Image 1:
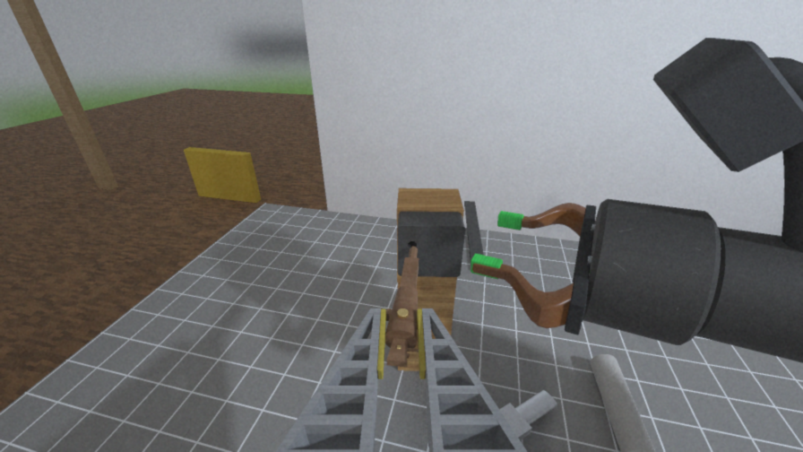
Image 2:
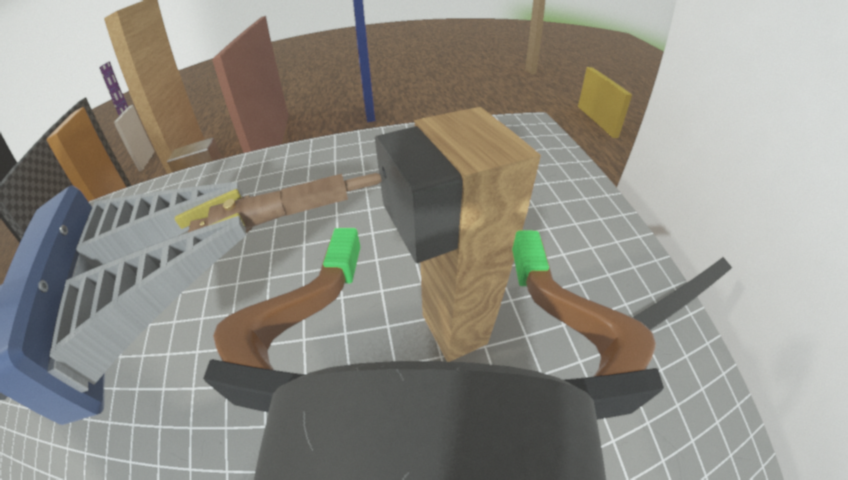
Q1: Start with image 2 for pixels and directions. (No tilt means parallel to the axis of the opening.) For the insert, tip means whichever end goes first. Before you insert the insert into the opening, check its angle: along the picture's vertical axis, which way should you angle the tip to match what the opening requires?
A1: Up

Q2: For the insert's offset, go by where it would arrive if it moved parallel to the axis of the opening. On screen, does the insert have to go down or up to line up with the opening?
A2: Up

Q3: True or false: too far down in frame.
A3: True

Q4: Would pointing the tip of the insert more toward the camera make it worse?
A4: Yes

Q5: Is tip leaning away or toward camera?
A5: toward

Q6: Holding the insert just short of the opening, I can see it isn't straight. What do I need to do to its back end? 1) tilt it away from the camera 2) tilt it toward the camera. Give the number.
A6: 2
